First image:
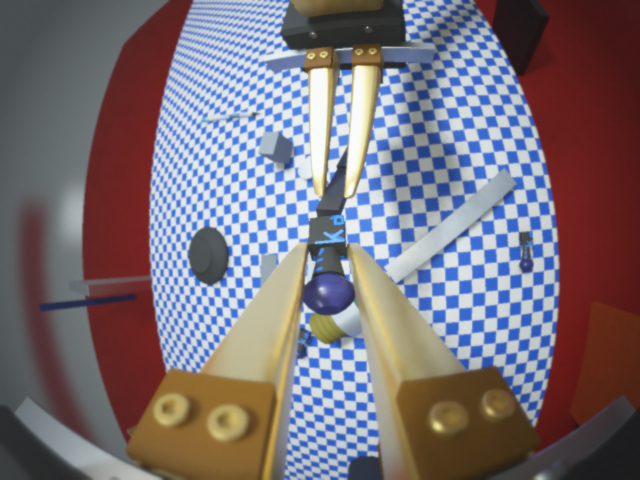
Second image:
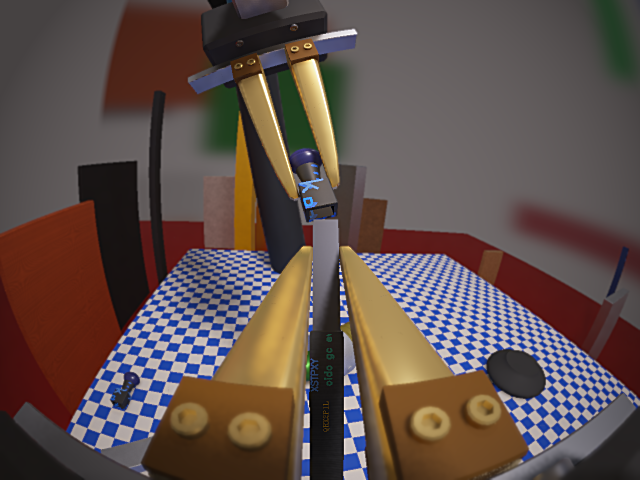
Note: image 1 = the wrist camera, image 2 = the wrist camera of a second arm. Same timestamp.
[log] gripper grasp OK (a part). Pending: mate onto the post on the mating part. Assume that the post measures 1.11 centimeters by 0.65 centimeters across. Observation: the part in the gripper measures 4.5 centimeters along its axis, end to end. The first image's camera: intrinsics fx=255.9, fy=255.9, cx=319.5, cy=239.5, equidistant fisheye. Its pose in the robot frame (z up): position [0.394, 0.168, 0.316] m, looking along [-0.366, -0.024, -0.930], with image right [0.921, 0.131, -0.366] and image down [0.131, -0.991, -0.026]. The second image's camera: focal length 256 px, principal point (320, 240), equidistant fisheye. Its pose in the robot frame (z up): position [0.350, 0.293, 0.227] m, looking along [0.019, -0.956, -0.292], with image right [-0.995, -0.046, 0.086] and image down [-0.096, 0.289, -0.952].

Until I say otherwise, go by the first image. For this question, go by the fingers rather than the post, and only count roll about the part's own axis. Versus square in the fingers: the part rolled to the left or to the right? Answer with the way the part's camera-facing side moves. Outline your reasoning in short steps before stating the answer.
Across its leading end, its midline runs from (311, 226) to (344, 223)
Square in the fingers, that would run from (310, 224) to (344, 224)
So it's rolled about 8° to the left
So: left

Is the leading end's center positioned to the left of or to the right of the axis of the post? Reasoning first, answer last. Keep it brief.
Leading end at (327, 224), post at (327, 215)
Gap along the axis ≈ 5.9 mm
Pushed straight on, it lands at (330, 217)
Its miss has a component of 4.1 px to the right
Scale that way ≈ 2.06 px/mm
Offset = 4.1 / 2.06 = 2.0 mm
So: right

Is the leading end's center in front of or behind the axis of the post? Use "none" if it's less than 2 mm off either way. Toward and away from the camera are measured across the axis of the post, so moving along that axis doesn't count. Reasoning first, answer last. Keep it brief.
The first image: leading end at (327, 224), post at (327, 215)
The second image: leading end at (321, 212), post at (325, 222)
Let g be the gap along the axis, d the offset away from the first image's camera, and s the offset to the right in the first image
s ≈ 2.0 mm
In the first image it looks 4.0 mm out along the axis: 0.62 g + 0.79 d - 0.01 s = 4.0
In the second image it looks 4.7 mm out along the axis: 0.89 g - 0.43 d - 0.18 s = 4.7
Solving: g = 5.9 mm, d = 0.5 mm
So: none

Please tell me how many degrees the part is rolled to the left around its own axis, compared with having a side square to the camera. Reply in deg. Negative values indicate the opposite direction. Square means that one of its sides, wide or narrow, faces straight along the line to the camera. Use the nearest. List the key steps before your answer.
Across its leading end, its midline runs from (311, 226) to (344, 223)
Square to the camera, that would run from (310, 224) to (344, 224)
So it's rolled about 6° to the left
So: 6

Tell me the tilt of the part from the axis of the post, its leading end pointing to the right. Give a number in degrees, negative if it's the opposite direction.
-16

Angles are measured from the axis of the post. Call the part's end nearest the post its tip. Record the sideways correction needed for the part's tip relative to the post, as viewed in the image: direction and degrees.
Right, 16°
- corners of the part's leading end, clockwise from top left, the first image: (309, 217), (343, 214), (345, 231), (312, 234)
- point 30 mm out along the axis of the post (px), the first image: (308, 257)
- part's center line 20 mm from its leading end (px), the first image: (328, 257)
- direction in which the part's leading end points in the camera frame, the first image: [0.01, -0.72, 0.69]
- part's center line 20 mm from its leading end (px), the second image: (312, 183)
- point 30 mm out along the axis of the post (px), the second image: (324, 172)
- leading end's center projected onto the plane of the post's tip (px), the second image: (321, 224)

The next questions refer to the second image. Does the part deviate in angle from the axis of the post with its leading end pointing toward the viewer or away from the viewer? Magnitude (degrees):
7° toward

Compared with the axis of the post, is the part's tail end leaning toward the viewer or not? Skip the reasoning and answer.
no
